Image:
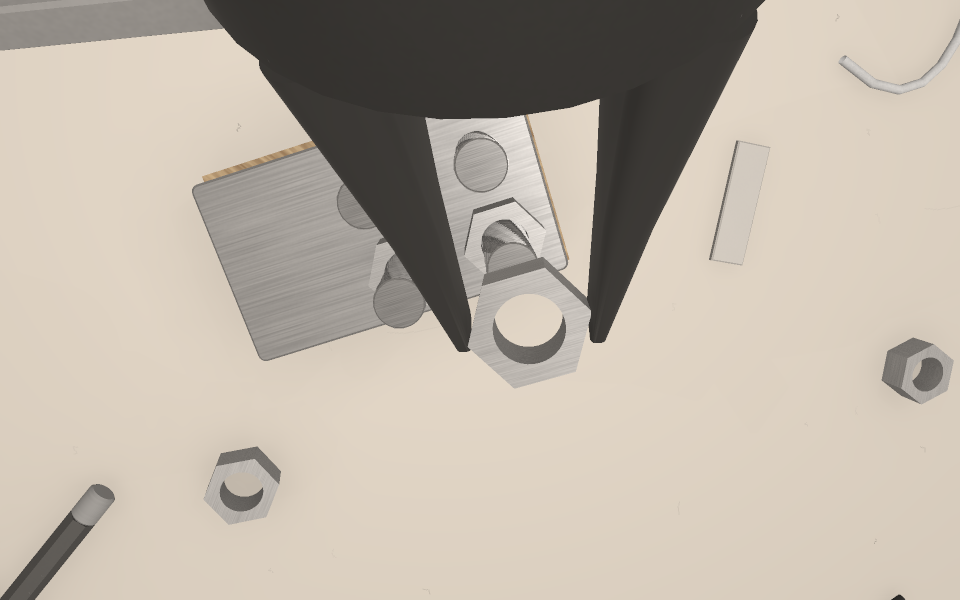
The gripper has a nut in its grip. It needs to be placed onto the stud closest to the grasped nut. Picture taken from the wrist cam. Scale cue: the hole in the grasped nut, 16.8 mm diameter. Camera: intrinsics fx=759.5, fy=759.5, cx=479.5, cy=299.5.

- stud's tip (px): (513, 268)
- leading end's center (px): (528, 314)
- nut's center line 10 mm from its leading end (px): (529, 325)
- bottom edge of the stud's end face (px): (512, 292)
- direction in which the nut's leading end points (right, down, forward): [0.05, -0.24, 0.97]
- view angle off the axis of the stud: 12.6 degrees
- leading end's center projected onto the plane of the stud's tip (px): (517, 280)

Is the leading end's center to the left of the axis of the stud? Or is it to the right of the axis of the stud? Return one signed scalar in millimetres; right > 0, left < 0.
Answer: 1.4

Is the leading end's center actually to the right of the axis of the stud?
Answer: yes

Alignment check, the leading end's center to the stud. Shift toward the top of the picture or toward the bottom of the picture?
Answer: up

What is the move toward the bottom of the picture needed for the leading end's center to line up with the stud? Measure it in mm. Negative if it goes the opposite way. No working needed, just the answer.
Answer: -3.5

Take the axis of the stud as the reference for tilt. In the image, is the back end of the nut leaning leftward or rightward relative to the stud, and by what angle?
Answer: Leftward, 4.2°

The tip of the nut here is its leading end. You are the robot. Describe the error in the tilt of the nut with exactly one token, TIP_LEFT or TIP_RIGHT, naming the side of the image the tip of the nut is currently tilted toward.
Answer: TIP_RIGHT
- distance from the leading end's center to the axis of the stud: 3.8 mm
